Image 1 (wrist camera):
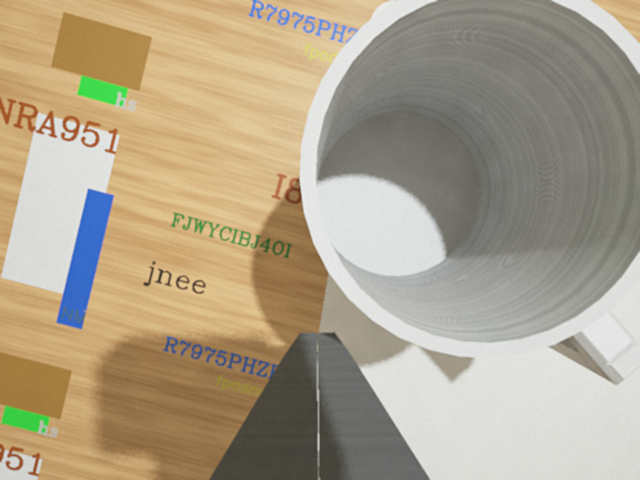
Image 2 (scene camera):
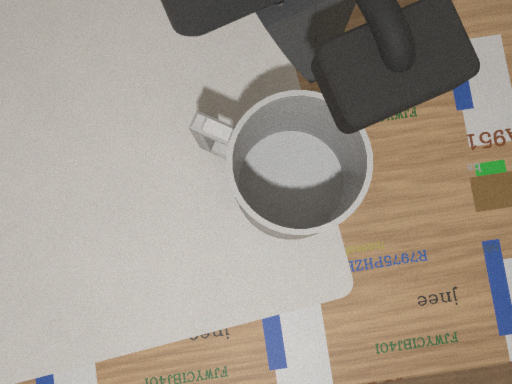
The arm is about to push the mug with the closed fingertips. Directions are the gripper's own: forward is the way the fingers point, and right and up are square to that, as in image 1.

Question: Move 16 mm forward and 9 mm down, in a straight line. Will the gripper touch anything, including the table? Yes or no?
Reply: No

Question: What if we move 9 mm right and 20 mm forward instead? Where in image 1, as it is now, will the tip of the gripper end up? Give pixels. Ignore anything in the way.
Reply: (339, 302)

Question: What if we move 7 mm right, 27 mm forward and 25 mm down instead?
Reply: (332, 335)
